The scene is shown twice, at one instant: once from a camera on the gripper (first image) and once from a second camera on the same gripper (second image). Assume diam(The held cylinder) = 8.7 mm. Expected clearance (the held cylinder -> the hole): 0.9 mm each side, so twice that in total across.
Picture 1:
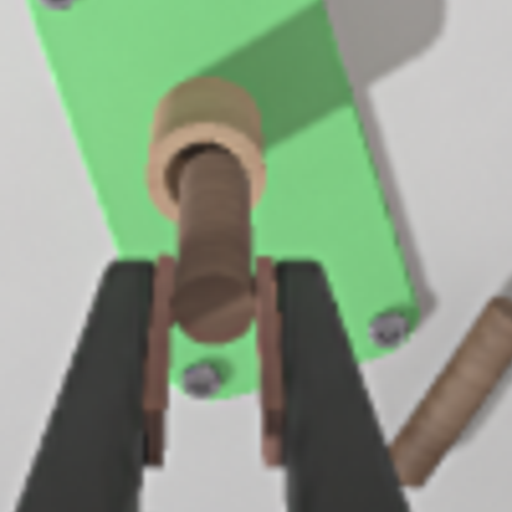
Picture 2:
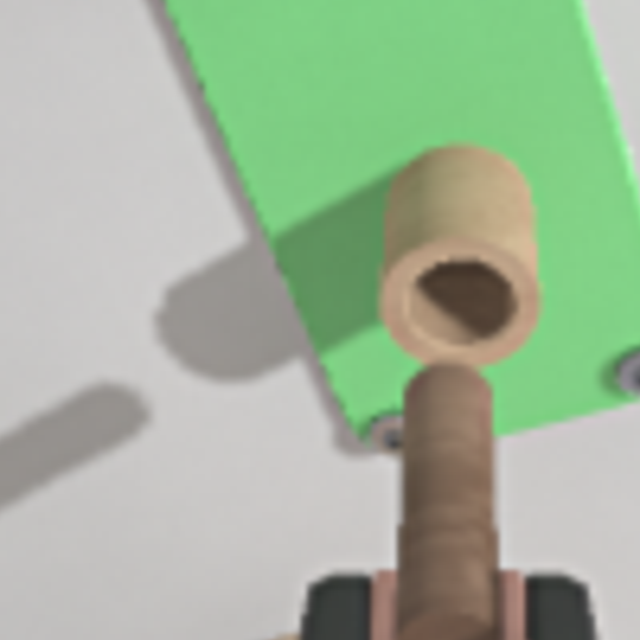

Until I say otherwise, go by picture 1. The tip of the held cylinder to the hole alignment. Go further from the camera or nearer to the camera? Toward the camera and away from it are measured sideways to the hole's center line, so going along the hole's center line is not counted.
further

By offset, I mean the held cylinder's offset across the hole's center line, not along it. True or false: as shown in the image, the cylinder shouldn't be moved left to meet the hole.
False

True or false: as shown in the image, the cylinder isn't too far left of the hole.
True
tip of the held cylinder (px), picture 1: (215, 182)
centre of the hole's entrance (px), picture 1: (205, 177)
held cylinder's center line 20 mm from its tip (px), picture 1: (214, 251)
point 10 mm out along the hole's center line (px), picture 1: (205, 208)
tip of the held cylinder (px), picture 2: (448, 397)
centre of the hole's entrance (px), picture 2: (460, 305)
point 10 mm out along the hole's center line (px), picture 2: (461, 364)
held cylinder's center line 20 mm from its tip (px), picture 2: (448, 535)
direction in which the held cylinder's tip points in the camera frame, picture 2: [0.00, -0.54, 0.84]
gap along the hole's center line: 10 mm
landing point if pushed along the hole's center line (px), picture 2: (448, 337)
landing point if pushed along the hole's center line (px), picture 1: (215, 152)
